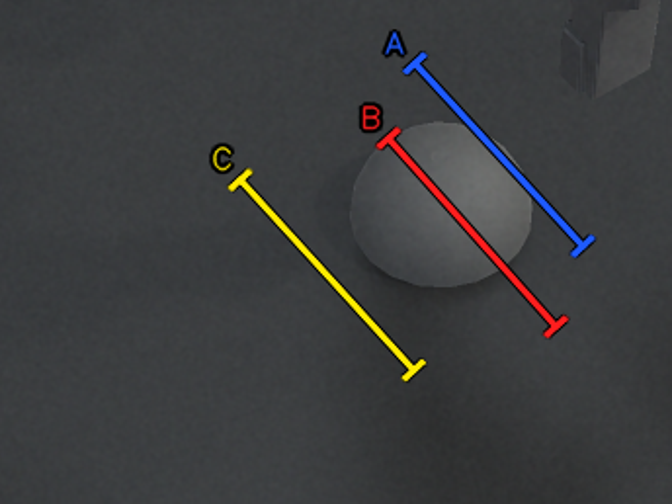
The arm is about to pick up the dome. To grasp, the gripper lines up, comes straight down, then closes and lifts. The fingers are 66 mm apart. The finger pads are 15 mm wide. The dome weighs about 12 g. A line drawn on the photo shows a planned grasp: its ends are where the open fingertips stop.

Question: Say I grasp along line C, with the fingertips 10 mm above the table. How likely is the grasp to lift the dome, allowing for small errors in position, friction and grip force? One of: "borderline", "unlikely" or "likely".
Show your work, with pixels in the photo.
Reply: Open fingertips: (240, 179) and (413, 370)
Way in: clear.
Between the pads: nothing. They close 9 mm to the side of it.
Answer: unlikely
